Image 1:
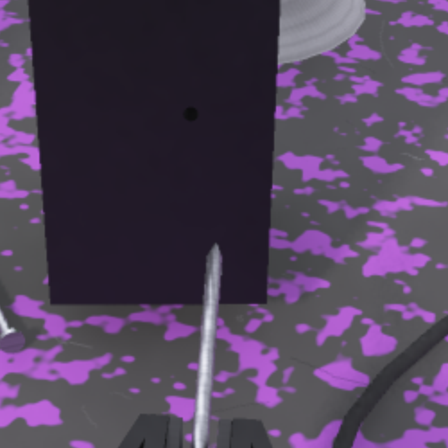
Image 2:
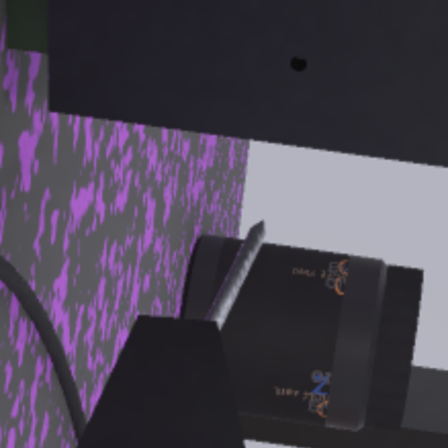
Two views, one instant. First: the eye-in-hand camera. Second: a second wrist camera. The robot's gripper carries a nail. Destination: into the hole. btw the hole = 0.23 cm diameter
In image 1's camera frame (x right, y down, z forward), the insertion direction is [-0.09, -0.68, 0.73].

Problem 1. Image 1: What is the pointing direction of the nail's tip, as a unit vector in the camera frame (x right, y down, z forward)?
[0.01, -0.75, 0.67]
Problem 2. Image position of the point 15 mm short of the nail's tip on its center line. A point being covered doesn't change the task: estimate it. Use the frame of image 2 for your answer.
[233, 281]
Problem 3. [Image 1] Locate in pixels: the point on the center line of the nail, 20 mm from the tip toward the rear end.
[207, 345]
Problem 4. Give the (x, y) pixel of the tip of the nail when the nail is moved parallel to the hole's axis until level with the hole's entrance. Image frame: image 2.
[297, 77]
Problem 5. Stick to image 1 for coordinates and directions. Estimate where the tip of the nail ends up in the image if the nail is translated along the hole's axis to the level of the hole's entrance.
[204, 113]
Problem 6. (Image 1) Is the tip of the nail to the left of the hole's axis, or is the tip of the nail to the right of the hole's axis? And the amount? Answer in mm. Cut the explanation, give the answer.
2.1 mm right
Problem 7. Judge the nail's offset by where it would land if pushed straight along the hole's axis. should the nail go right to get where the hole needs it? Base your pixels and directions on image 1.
no
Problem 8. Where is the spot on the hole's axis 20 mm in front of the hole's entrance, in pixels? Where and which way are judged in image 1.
[195, 183]
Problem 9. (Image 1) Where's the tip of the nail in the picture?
[215, 244]
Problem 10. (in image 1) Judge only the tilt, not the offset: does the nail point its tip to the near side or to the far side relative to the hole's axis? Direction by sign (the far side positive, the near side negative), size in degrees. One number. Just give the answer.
-5
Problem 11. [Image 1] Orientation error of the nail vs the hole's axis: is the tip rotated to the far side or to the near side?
near side
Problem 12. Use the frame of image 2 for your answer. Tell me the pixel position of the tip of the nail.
[263, 221]
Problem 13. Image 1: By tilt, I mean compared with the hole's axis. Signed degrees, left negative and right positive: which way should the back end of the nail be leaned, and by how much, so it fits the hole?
+6°
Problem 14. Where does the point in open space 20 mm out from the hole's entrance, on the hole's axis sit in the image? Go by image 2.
[280, 139]
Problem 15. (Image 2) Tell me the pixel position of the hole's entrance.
[298, 63]
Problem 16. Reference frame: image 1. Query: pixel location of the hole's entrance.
[190, 114]
